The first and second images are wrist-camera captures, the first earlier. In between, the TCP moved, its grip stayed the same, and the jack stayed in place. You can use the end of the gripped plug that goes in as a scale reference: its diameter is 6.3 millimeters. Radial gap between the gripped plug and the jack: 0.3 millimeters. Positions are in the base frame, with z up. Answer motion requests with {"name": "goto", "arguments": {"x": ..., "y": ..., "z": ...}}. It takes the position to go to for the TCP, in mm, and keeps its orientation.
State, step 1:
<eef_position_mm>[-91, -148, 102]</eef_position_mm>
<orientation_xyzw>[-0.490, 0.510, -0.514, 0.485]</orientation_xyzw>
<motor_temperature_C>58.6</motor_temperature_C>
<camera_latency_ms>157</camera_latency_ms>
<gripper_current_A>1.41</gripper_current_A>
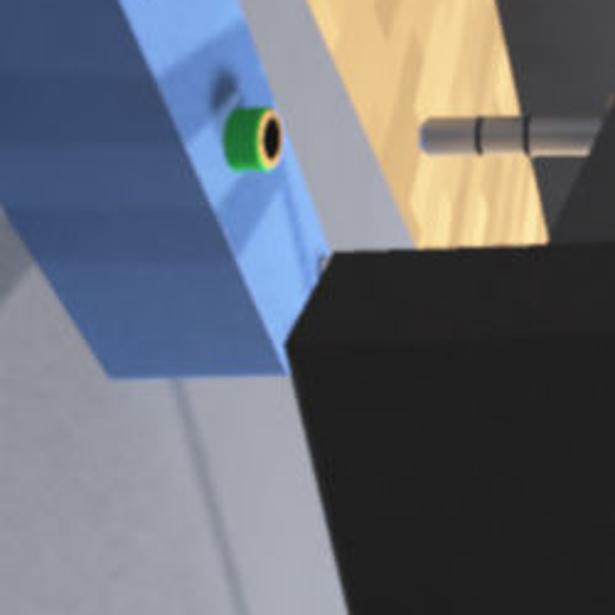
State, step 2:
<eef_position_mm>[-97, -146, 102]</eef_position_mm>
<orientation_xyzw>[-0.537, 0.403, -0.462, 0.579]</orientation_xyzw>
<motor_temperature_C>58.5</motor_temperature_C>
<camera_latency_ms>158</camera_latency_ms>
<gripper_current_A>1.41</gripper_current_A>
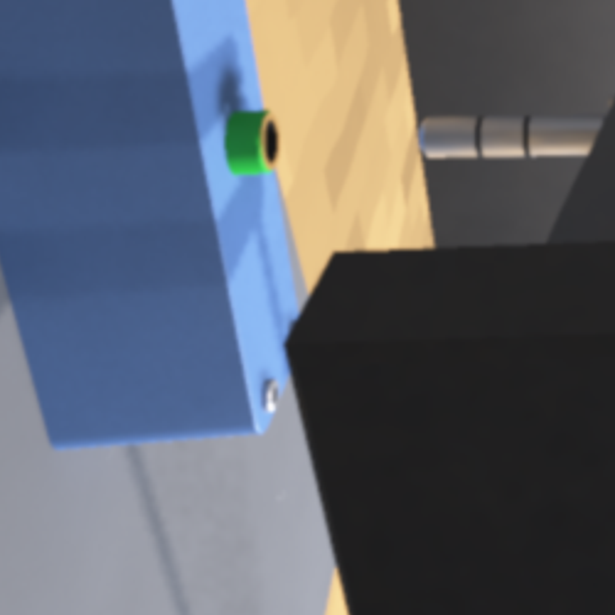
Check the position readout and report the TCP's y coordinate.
-146 mm
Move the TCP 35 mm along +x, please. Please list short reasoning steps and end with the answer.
Now at [-97, -146, 102]
Move by [35, 0, 0]
x: -97 + 35 = -62
y: -146 + 0 = -146
z: 102 + 0 = 102
Answer: {"name": "goto", "arguments": {"x": -62, "y": -146, "z": 102}}
